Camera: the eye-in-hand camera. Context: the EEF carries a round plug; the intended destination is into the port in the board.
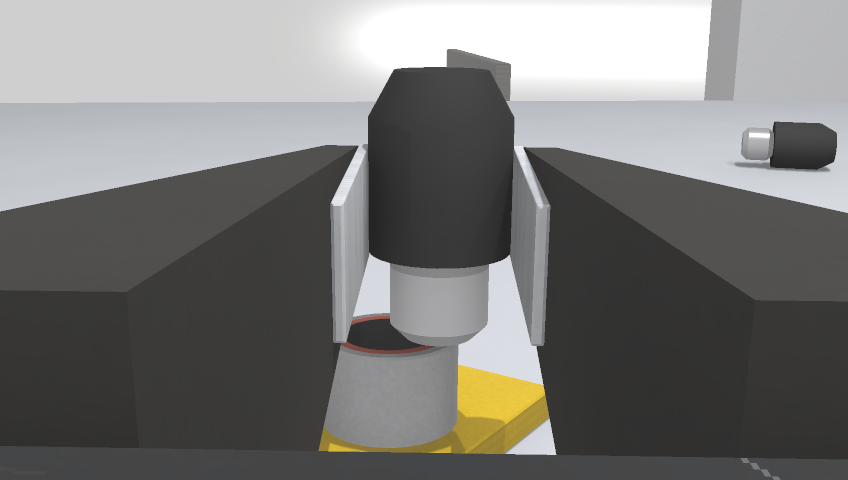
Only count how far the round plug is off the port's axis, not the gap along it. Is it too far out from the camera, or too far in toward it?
Too far in toward the camera, 5 mm.
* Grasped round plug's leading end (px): (438, 334)
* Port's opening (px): (389, 333)
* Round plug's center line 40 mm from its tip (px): (441, 81)
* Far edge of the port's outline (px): (391, 318)
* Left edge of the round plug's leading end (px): (404, 334)
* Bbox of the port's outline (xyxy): [342, 318, 437, 350]
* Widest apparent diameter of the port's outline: 95 px
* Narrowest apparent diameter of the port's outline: 32 px
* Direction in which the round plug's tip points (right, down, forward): [-0.01, 0.97, 0.24]
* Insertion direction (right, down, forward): [-0.01, 0.97, 0.24]
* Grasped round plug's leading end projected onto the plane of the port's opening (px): (438, 345)
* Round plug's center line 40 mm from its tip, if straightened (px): (441, 81)
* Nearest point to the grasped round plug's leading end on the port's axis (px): (389, 323)
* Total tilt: 0°
